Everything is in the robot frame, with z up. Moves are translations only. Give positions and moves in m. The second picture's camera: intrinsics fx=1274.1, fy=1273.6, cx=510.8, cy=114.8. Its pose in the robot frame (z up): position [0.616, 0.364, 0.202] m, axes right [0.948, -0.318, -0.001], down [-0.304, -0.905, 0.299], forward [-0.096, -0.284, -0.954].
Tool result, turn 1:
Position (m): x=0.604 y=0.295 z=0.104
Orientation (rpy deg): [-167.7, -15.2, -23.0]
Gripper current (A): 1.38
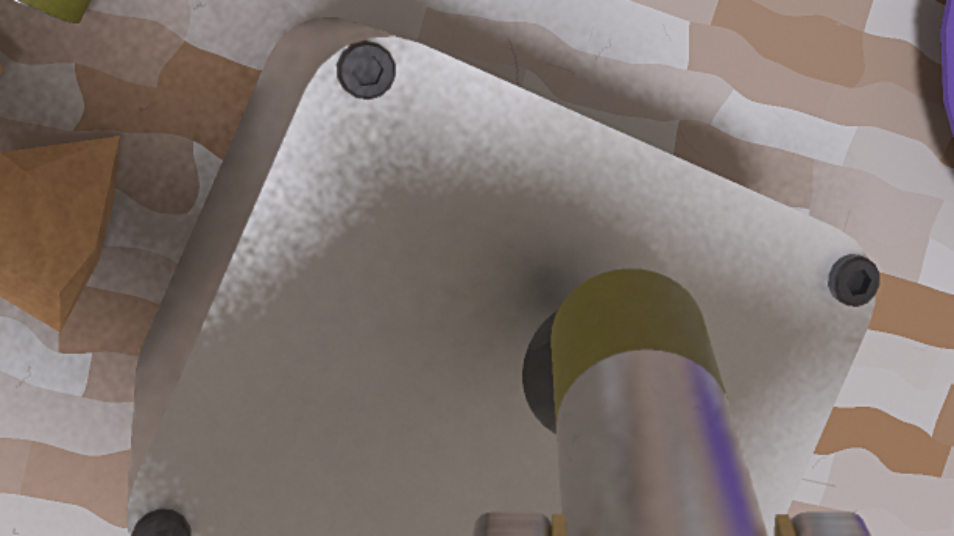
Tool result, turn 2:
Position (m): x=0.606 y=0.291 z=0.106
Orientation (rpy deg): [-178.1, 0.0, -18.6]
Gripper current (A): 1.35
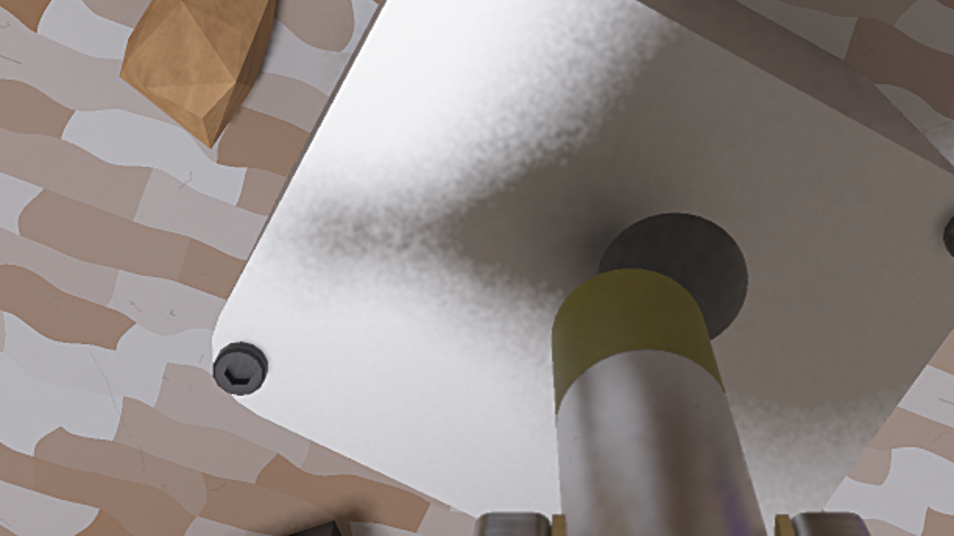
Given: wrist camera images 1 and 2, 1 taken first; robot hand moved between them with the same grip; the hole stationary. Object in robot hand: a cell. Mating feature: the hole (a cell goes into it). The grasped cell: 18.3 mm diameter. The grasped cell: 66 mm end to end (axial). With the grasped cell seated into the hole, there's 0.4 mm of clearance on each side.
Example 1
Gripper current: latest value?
1.35 A

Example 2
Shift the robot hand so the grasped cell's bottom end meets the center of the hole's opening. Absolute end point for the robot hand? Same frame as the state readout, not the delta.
x=0.613 y=0.291 z=0.095
